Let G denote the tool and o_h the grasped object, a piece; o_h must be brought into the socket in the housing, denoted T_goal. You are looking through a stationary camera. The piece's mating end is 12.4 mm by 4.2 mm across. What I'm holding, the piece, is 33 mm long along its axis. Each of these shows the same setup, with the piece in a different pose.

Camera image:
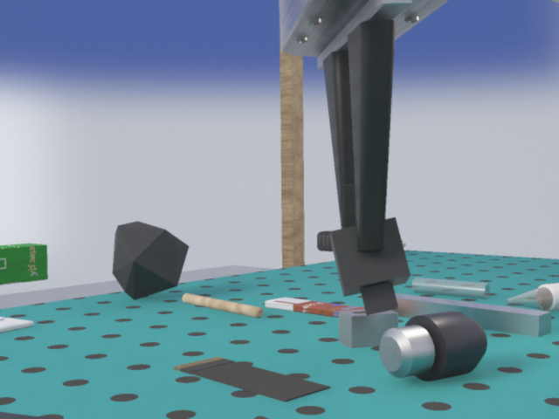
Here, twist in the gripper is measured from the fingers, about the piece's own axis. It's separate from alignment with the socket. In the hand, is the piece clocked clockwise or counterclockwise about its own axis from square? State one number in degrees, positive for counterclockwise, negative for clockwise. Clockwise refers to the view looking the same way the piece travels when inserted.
-7
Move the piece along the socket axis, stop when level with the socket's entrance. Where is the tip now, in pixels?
(382, 319)
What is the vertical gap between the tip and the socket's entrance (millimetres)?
2.9

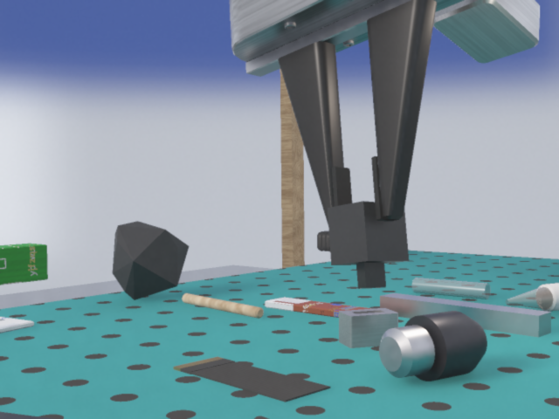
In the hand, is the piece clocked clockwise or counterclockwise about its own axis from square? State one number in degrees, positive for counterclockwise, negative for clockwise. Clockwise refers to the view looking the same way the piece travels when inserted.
0
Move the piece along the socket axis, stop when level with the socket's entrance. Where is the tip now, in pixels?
(372, 314)
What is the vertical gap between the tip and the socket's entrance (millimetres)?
10.5

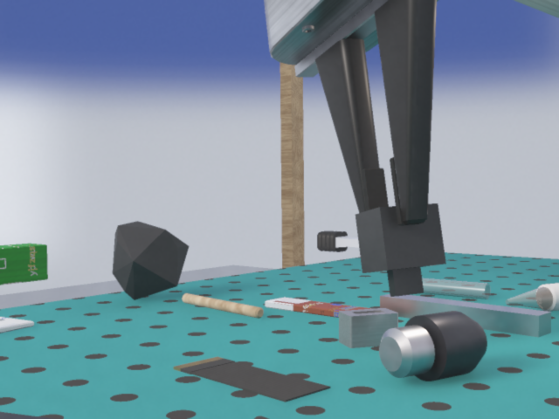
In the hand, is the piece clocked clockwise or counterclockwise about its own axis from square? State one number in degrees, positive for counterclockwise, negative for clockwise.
0
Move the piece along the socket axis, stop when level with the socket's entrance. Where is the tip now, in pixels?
(407, 320)
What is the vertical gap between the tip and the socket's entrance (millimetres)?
9.8

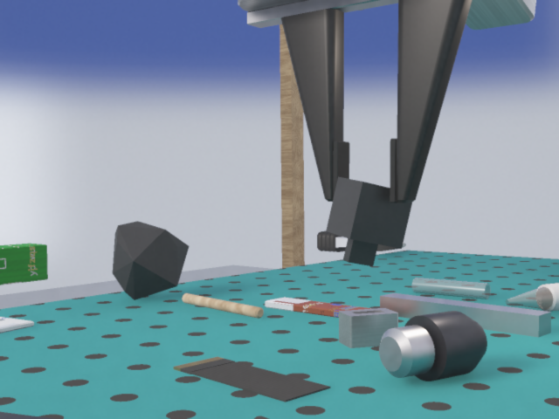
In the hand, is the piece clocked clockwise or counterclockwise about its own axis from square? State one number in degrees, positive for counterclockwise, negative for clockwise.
-24
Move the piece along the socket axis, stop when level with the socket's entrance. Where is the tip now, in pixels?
(358, 310)
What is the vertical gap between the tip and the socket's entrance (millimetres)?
19.3

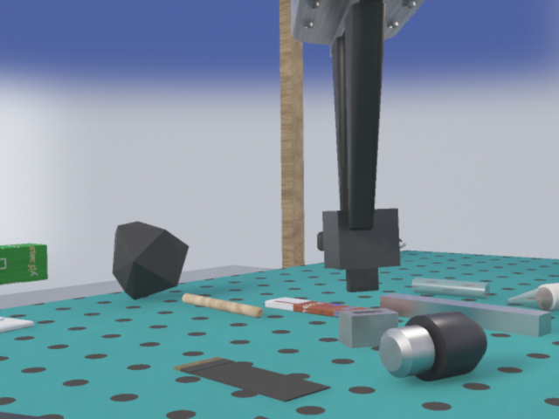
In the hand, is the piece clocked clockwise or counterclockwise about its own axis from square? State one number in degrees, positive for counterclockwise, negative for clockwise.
14
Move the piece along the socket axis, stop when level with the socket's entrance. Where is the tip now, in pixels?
(362, 312)
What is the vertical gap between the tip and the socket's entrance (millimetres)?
8.6

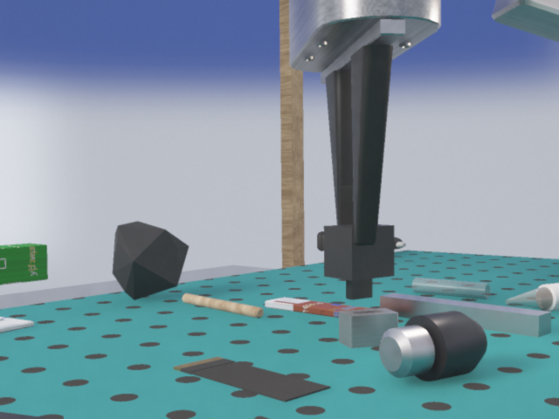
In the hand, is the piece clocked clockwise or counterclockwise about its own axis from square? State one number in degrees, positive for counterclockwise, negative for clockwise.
29
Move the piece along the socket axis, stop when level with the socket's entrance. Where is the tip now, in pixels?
(359, 298)
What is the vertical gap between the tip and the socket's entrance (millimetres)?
0.1

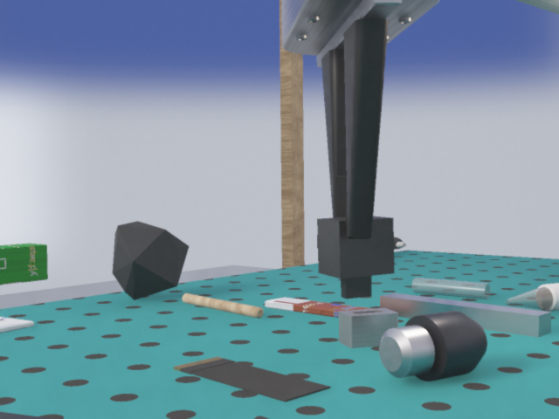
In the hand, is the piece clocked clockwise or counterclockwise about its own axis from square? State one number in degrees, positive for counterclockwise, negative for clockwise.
18
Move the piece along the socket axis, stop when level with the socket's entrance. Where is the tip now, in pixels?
(356, 308)
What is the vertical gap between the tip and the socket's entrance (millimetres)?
4.7

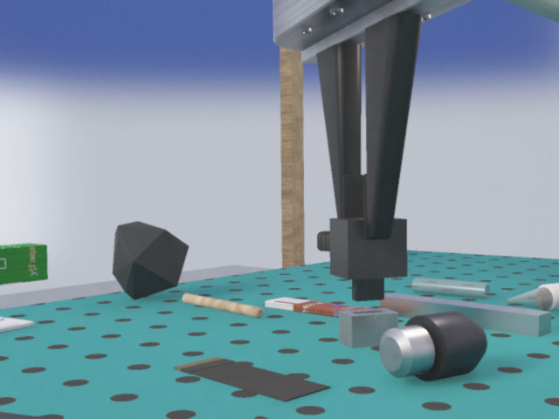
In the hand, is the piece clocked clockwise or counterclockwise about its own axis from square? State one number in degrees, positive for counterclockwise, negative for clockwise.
0
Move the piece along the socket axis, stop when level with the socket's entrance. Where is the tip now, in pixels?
(368, 312)
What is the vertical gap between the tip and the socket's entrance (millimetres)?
4.9
